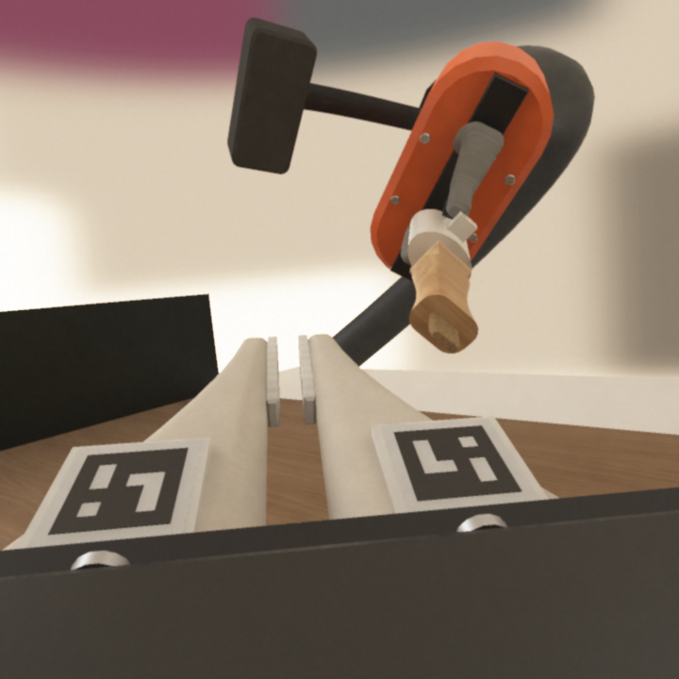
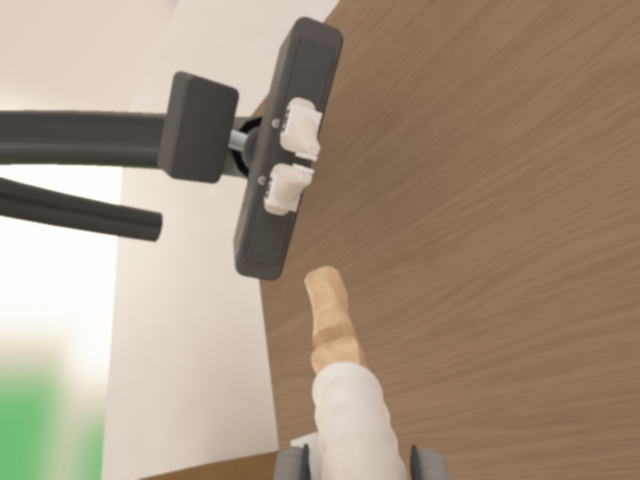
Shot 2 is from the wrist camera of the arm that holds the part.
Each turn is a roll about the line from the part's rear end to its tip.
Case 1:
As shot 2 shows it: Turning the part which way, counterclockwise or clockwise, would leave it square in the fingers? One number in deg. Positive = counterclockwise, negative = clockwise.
-17

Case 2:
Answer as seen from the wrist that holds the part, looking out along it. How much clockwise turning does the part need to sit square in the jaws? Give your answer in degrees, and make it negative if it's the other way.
17

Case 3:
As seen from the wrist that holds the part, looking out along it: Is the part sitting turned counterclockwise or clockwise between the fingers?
counterclockwise

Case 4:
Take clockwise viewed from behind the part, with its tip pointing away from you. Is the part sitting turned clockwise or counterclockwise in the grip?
counterclockwise
